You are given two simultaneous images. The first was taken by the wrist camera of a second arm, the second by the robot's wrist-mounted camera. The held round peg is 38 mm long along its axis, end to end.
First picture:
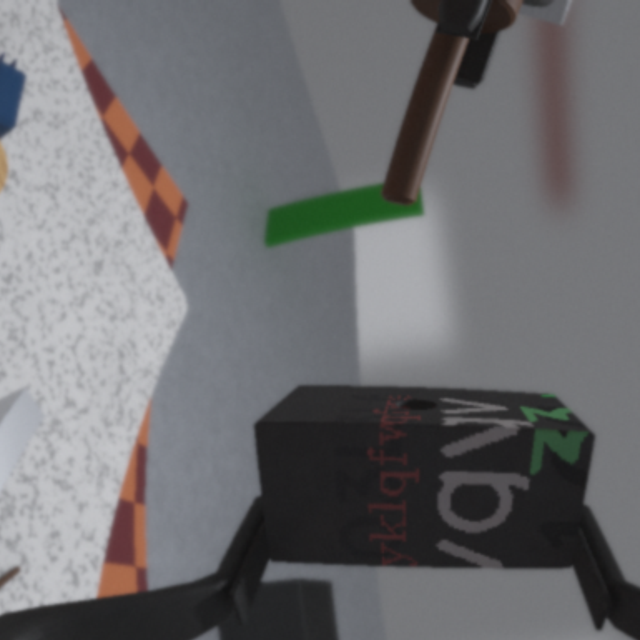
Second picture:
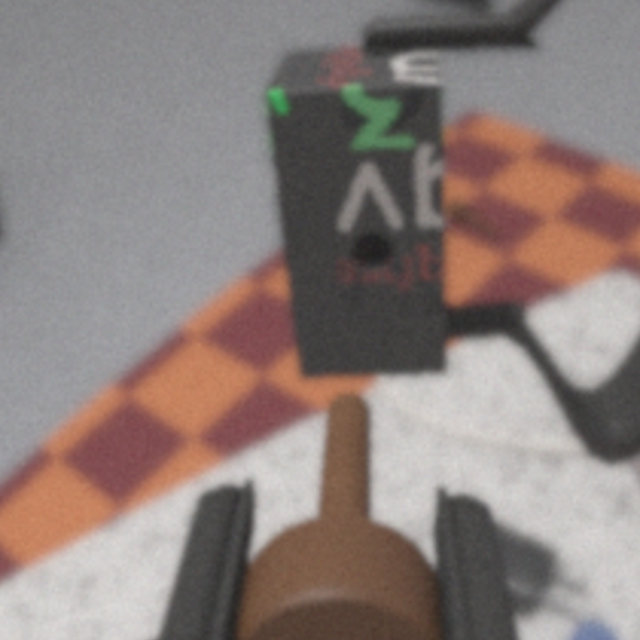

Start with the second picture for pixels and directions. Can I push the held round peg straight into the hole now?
Not yet. Tilt the held round peg's rear end 11.8 deg to the far side, pivoting on its tip. Shift the held round peg 1 mm right and 4 mm to the near side. Then push it straight in.
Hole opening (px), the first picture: (416, 404)
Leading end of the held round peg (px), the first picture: (396, 202)
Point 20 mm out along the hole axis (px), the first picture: (424, 245)
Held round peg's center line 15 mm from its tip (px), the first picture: (429, 95)
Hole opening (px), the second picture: (373, 252)
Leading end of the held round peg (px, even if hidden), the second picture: (349, 409)
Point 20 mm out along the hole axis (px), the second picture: (365, 345)
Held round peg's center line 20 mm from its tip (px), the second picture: (344, 522)
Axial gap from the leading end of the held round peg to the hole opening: 26 mm
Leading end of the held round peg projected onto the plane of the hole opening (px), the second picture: (361, 280)
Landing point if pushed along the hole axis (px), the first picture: (388, 400)
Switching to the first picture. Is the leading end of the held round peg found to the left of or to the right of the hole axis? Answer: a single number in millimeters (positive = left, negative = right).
+4
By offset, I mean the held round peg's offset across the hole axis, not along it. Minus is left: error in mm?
-4 mm
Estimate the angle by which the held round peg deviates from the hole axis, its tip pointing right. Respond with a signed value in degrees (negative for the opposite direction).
-11.4
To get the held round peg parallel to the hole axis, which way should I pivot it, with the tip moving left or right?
Right
